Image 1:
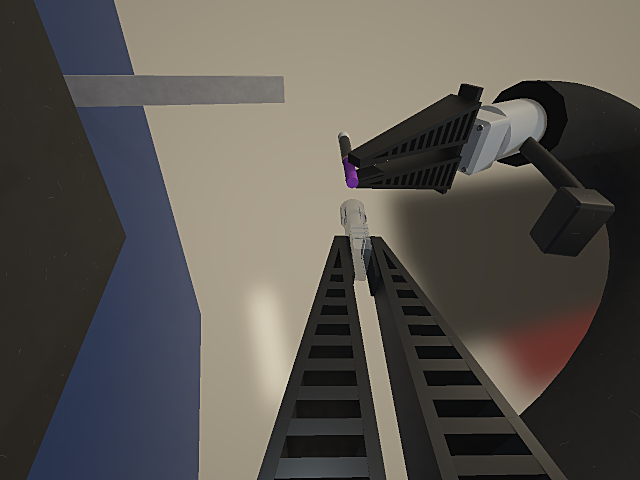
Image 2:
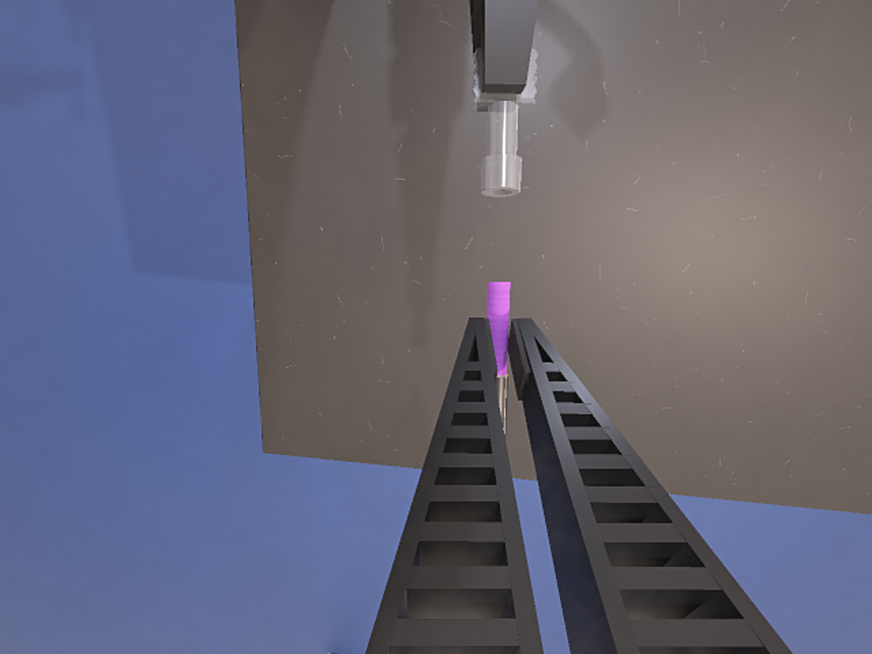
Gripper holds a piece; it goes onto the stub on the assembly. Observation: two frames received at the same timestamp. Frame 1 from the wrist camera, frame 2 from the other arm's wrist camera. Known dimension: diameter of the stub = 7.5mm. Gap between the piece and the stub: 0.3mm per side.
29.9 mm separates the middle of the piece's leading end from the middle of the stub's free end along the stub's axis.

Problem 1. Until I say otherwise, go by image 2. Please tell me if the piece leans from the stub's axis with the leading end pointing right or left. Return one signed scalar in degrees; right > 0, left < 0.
0
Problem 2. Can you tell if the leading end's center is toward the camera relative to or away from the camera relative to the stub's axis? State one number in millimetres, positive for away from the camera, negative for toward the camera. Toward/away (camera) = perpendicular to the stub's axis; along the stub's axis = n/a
2.9
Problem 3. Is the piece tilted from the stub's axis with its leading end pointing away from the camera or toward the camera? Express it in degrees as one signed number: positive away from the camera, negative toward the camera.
-1
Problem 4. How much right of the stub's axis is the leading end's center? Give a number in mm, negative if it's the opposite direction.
-0.5
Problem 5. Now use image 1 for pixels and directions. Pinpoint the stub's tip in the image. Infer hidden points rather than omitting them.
(352, 182)
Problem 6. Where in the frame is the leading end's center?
(352, 209)
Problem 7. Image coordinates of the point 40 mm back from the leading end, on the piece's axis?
(358, 259)
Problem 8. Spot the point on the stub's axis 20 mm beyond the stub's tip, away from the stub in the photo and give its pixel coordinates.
(355, 199)
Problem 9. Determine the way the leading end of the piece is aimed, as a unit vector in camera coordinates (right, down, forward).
[0.01, -0.63, 0.78]
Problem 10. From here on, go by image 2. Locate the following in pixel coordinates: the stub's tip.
(498, 282)
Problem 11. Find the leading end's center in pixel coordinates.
(500, 192)
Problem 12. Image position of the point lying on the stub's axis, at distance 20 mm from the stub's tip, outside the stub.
(500, 221)
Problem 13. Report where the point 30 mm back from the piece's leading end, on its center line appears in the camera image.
(503, 98)
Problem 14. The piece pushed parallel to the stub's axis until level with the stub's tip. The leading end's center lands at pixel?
(497, 282)
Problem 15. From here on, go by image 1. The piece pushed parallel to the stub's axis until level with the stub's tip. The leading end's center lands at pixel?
(347, 182)
